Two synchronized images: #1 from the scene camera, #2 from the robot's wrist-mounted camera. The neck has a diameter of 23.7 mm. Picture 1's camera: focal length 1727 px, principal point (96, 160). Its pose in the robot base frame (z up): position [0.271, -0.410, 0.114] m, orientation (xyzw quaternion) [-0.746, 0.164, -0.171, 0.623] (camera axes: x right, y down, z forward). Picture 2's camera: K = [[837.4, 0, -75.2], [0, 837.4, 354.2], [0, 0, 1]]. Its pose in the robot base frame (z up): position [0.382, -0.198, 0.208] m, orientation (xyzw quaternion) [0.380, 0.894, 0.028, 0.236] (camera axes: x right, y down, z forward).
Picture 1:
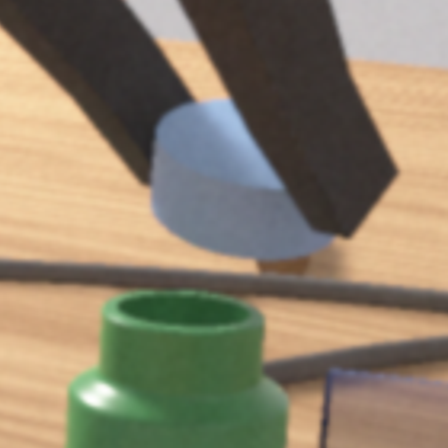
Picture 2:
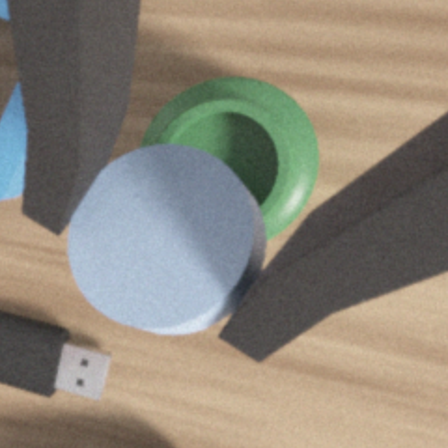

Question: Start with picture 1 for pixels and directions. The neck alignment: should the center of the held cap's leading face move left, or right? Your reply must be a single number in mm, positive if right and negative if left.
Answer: -8

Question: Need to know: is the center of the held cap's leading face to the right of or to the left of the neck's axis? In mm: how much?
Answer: Right, 8 mm

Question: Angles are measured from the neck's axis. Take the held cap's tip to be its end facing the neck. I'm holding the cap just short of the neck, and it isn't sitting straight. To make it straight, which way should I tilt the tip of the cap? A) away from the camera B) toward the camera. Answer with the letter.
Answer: B

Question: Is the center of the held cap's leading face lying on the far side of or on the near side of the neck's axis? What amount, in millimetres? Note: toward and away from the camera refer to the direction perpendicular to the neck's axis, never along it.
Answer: Far side, 11 mm

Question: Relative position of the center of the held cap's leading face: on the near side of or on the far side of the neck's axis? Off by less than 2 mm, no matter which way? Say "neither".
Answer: Far side
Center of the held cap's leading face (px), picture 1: (245, 212)
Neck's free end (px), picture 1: (183, 309)
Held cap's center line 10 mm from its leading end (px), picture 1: (253, 151)
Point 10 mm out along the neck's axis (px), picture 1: (187, 241)
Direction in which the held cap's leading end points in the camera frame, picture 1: [-0.08, 0.89, 0.46]
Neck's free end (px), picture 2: (217, 169)
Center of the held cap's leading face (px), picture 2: (175, 248)
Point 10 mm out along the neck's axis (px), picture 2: (212, 171)
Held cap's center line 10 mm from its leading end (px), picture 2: (158, 238)
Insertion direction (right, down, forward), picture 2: [0.40, -0.23, 0.89]
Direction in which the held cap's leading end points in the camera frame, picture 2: [0.51, 0.06, 0.86]
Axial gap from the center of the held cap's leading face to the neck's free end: 13 mm
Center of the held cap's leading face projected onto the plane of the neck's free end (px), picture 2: (185, 240)
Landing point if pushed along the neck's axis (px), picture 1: (239, 296)
